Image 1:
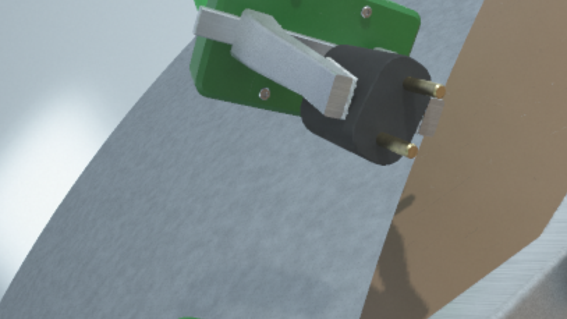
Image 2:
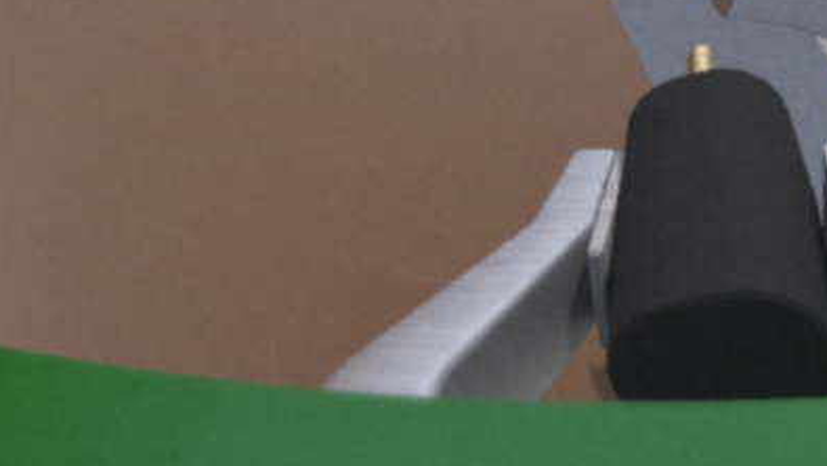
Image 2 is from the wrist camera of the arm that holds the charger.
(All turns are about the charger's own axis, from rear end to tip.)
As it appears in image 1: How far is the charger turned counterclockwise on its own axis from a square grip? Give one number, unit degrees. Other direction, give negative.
-15
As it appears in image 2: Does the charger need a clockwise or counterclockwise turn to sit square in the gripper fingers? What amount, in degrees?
Clockwise, 15°
